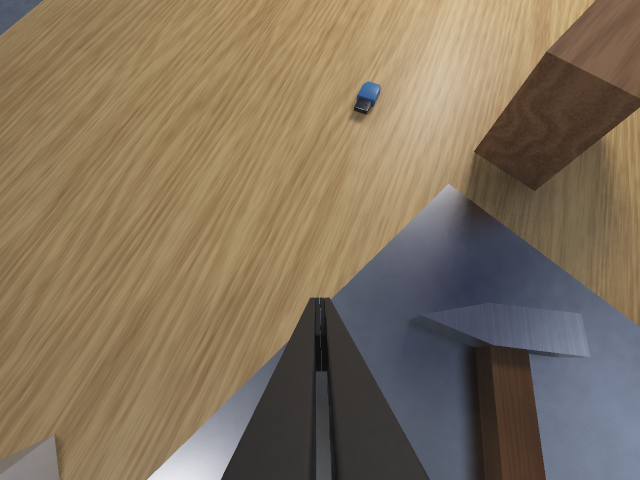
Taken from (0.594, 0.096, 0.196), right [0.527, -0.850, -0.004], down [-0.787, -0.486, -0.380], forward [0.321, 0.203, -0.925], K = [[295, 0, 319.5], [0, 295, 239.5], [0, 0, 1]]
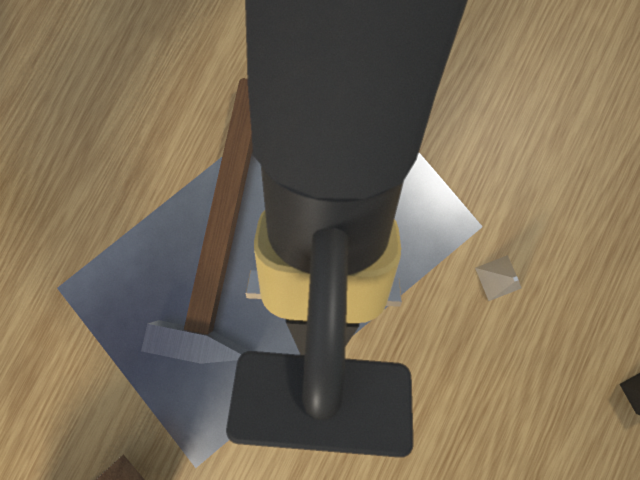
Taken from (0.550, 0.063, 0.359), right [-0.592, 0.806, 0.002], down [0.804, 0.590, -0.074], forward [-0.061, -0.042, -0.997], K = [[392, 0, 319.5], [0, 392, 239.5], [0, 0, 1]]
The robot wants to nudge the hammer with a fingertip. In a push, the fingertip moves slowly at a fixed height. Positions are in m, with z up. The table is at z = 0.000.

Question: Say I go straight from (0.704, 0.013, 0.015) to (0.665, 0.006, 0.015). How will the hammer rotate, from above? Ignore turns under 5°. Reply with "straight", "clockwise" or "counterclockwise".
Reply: straight
